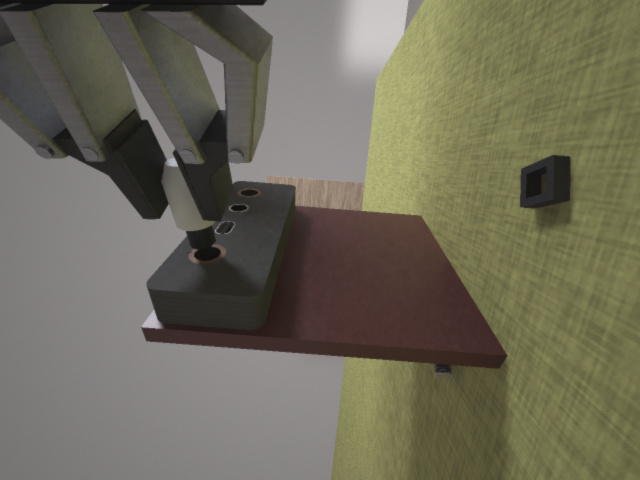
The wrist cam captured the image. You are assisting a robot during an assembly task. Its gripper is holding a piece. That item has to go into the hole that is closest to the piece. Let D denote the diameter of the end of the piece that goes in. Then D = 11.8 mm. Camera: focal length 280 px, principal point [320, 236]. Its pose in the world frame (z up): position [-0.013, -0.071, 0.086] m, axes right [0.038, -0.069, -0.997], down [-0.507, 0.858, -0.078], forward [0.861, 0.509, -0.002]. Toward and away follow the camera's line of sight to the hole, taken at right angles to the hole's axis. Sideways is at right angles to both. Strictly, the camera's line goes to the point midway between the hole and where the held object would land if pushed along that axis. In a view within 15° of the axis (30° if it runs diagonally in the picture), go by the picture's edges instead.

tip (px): [203, 245]
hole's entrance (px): [207, 253]
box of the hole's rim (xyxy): [193, 246, 220, 260]
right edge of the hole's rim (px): [220, 251]
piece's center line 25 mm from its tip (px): [190, 198]
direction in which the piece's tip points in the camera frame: [-0.01, 0.83, 0.56]
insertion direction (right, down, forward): [-0.07, 0.86, 0.51]
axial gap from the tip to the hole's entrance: 0.0049 m
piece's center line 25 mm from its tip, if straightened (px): [195, 197]
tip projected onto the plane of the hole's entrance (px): [205, 253]
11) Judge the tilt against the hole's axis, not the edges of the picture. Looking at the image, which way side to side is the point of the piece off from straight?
Right
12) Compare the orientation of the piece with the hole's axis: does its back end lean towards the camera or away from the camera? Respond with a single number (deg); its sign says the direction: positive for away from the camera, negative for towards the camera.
-2
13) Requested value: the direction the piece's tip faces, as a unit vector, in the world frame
[0.07, 1.00, -0.06]
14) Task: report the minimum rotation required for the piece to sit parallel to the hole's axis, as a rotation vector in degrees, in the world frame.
[3, 0, 4]
